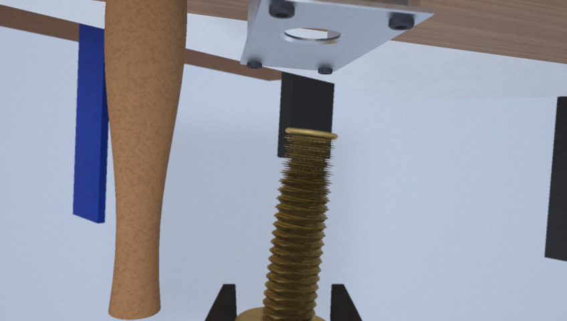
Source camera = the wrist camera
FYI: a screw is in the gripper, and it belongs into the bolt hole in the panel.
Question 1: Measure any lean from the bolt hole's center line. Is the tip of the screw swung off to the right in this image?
Yes.
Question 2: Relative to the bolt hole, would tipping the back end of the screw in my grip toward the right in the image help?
Yes
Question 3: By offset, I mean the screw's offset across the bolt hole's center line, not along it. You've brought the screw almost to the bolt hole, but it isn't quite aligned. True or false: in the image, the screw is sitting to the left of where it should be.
False
